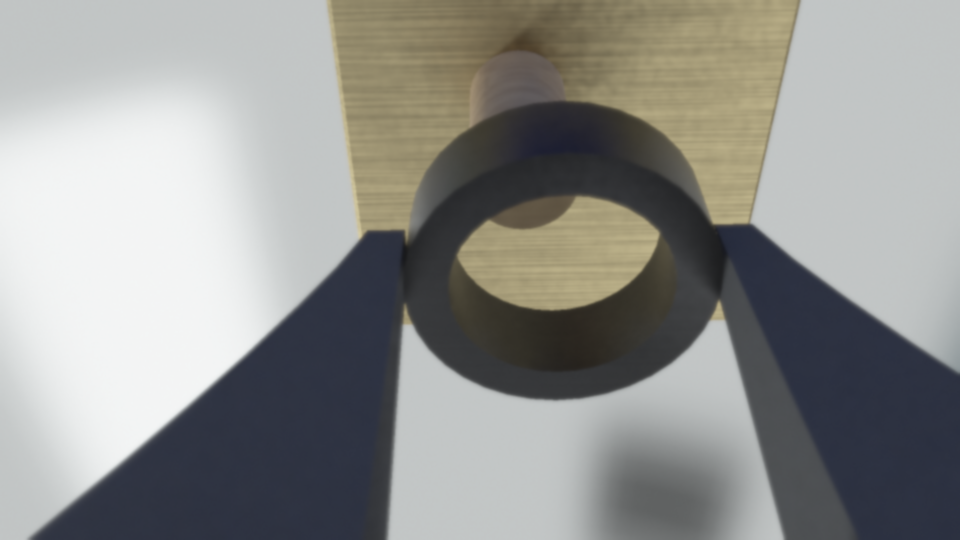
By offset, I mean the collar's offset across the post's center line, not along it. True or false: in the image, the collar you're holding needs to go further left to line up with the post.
True
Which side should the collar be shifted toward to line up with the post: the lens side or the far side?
the lens side
